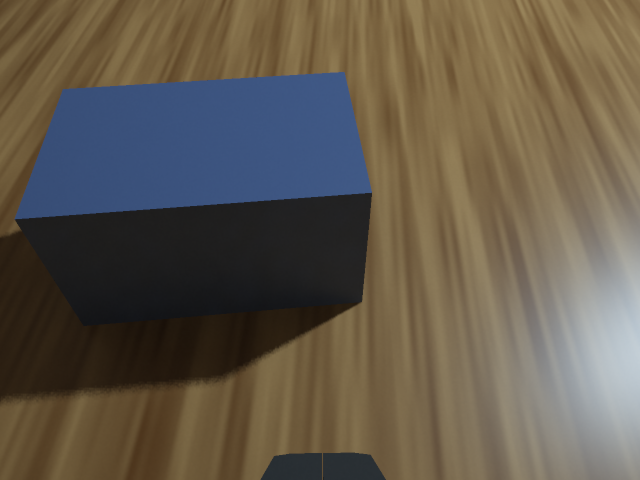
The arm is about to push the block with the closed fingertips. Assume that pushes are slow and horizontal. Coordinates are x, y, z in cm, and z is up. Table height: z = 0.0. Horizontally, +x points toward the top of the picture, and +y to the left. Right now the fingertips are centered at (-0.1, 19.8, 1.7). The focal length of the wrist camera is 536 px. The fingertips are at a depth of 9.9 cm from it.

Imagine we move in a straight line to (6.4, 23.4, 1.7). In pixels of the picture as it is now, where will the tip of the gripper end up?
(183, 210)

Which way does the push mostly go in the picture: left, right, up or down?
up

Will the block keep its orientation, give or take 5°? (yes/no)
no

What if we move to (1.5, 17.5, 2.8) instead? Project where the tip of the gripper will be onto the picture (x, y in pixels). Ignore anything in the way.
(442, 356)

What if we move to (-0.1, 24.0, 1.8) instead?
(90, 467)

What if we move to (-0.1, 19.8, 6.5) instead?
(315, 328)

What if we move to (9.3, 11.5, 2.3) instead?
(608, 121)
